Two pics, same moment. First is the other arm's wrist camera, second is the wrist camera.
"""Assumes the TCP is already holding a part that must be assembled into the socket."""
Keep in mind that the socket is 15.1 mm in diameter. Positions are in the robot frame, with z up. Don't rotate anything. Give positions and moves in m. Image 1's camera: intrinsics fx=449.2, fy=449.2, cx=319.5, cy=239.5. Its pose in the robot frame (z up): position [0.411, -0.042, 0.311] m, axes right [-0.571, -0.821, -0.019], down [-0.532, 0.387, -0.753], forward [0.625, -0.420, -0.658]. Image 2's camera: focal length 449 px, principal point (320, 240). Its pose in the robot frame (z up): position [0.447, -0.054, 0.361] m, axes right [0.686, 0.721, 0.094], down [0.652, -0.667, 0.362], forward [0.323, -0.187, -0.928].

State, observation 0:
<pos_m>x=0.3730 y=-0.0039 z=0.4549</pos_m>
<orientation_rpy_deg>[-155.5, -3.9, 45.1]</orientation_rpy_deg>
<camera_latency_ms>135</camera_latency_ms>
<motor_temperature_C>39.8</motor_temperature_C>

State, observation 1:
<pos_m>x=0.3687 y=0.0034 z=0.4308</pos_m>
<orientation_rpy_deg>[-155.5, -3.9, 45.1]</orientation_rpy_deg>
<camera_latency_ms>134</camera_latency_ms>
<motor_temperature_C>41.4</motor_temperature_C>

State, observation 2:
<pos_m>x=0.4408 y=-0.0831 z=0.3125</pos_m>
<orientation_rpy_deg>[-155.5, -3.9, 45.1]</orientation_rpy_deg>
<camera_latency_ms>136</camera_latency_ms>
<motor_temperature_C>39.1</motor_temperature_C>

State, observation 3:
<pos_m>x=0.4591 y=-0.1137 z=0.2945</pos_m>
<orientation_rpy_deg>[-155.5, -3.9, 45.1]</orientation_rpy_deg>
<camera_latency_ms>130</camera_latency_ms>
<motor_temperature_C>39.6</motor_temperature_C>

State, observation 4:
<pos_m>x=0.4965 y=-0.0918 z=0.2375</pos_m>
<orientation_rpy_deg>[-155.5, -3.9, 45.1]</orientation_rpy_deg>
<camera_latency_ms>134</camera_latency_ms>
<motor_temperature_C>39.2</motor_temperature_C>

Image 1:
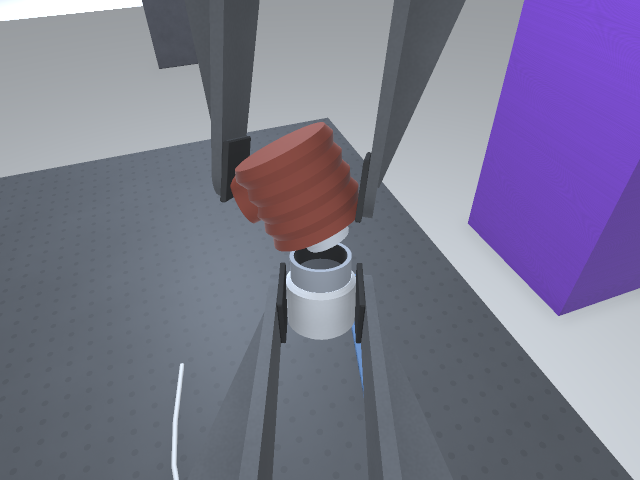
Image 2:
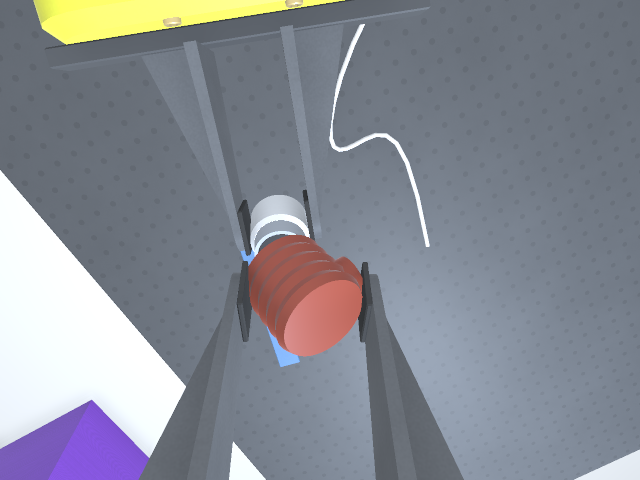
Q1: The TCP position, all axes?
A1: x=0.4965 y=-0.0918 z=0.2375
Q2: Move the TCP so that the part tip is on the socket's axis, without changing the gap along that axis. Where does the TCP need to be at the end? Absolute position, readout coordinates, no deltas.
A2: x=0.4974 y=-0.0896 z=0.2376
